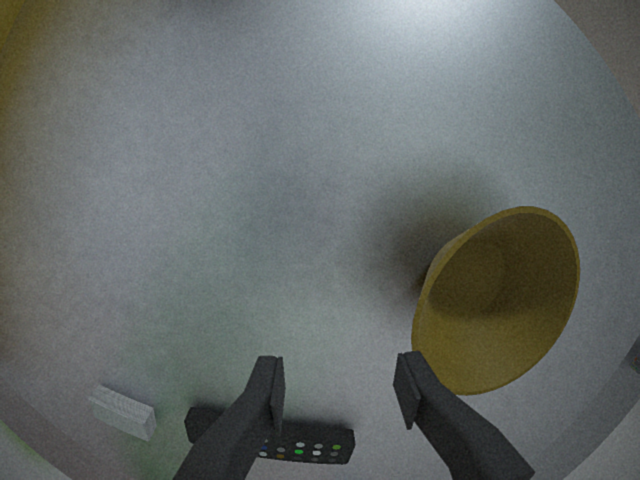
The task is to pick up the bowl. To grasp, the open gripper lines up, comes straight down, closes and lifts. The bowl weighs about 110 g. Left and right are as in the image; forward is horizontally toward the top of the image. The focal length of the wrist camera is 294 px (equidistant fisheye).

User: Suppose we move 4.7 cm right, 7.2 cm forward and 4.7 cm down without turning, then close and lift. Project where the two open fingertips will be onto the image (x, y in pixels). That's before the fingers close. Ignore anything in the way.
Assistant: (379, 193) and (464, 195)

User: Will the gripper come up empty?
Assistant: Yes.
